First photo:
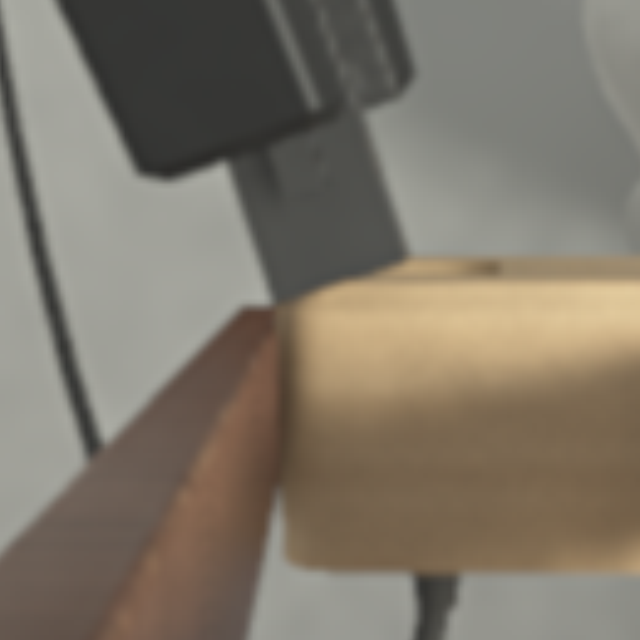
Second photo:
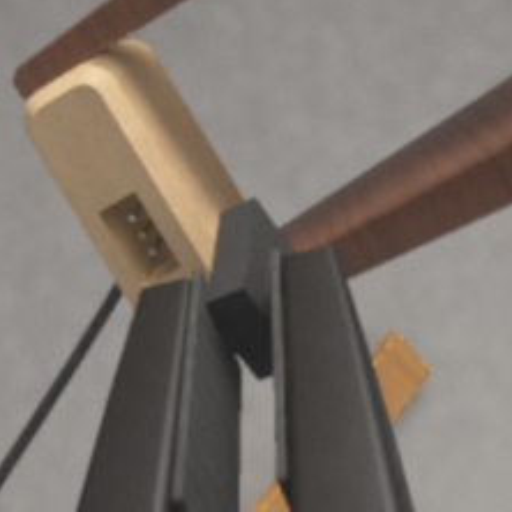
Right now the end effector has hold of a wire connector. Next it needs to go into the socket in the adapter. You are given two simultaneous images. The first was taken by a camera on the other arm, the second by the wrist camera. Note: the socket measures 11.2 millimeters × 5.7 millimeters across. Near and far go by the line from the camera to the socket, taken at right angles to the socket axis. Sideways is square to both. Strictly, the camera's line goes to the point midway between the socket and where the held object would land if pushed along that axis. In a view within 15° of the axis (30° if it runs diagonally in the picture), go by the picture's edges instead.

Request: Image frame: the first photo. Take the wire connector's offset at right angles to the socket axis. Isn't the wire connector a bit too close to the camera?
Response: Yes

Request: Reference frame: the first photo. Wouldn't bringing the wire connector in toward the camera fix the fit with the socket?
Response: No

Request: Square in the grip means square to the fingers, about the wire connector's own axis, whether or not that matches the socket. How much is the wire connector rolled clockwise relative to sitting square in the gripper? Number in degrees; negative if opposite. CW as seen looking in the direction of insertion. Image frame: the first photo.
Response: -15

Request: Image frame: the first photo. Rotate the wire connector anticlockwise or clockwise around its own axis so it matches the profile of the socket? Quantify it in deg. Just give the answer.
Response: Anticlockwise, 2°

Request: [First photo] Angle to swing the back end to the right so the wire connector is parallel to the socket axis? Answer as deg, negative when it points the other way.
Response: 17

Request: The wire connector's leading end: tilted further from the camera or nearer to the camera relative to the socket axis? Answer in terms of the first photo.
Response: Nearer

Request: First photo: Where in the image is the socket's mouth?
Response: (433, 268)

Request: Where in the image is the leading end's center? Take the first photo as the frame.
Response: (343, 283)

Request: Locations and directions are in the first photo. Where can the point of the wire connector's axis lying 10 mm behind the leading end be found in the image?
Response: (302, 157)

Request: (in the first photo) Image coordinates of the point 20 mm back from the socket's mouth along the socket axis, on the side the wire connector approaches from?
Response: (432, 27)

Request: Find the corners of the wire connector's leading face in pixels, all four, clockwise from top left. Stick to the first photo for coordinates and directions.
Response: (272, 306), (284, 301), (412, 260), (405, 264)

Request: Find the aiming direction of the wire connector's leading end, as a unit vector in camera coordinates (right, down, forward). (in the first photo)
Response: [0.31, 0.95, 0.06]

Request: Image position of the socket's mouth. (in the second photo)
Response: (139, 239)

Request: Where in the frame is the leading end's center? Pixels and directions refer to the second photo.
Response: (260, 233)

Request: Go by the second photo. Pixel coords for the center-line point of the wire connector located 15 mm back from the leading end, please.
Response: (251, 333)

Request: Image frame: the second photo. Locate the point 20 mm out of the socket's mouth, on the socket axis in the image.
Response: (92, 315)

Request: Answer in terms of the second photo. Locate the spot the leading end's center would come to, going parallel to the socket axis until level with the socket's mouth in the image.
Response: (261, 227)

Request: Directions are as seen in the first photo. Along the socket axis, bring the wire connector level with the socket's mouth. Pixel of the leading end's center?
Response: (344, 308)

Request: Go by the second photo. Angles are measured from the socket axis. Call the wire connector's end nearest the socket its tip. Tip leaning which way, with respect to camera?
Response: Toward the camera.

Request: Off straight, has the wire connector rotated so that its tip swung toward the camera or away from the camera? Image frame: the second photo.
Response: Toward the camera
